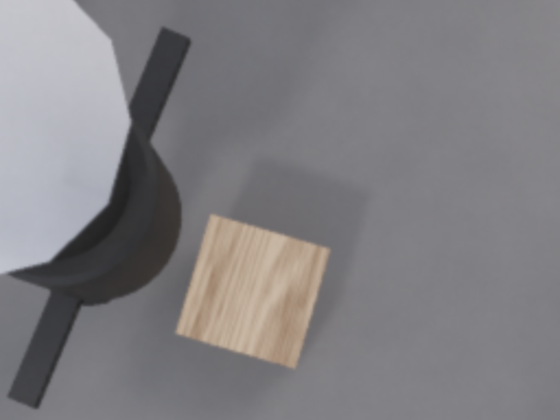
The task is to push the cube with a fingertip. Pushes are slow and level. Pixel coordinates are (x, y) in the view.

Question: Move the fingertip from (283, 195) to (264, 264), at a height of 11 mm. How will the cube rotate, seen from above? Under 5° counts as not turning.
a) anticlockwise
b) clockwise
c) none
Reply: c
